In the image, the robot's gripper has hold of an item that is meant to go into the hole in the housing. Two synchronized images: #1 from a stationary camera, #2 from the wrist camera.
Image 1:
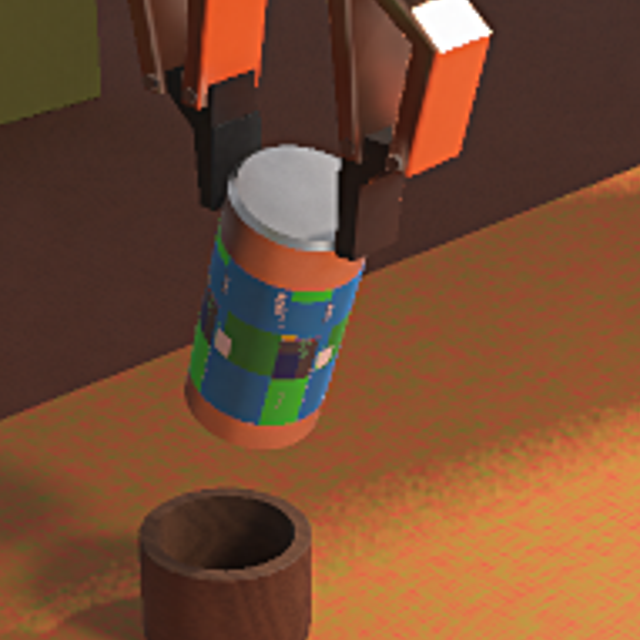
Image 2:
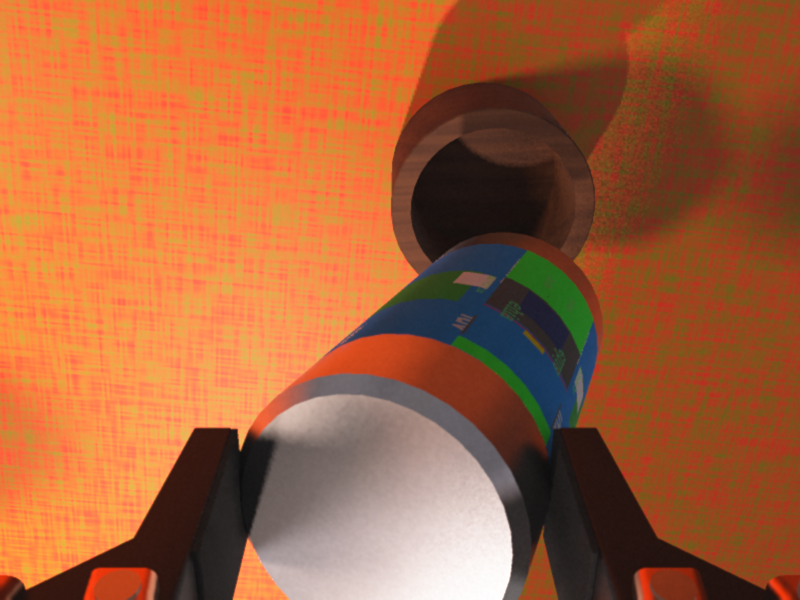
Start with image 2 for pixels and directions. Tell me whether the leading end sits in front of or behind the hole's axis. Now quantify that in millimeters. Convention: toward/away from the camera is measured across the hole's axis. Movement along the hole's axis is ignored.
Behind, 11.4 mm

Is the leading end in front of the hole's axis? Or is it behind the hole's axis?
Behind

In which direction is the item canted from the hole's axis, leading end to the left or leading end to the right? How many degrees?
Right, 17°

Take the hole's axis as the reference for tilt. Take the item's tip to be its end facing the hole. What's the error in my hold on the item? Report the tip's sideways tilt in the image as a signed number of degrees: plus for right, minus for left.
17°

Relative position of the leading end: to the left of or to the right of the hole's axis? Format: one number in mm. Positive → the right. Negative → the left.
-4.4

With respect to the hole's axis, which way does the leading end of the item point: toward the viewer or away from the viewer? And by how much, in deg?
Away, 13°
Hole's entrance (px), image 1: [225, 531]
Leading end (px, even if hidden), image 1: [251, 402]
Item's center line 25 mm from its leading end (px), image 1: [265, 345]
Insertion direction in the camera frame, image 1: [-0.04, 0.83, 0.56]
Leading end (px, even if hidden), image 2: [508, 321]
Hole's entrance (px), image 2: [493, 210]
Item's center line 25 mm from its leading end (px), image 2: [481, 361]
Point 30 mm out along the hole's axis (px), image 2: [507, 251]
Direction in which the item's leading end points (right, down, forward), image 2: [0.34, -0.29, 0.89]
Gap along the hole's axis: 41.8 mm
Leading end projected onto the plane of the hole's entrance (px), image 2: [488, 252]
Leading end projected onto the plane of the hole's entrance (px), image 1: [252, 517]
